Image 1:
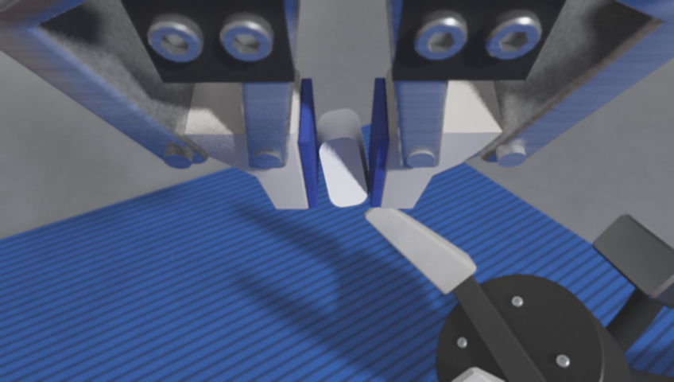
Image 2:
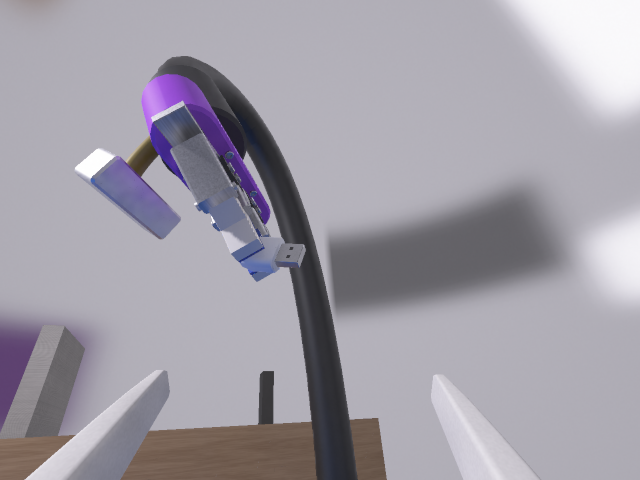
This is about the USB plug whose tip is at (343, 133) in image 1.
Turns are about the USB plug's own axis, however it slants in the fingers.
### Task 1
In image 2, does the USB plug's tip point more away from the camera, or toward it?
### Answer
Toward
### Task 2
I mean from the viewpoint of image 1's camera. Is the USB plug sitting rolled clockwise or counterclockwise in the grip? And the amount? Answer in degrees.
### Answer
11.3 degrees counterclockwise
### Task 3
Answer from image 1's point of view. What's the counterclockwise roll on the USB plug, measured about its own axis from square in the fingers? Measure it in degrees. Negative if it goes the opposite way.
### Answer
11.3
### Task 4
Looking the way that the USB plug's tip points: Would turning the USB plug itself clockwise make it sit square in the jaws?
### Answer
Yes
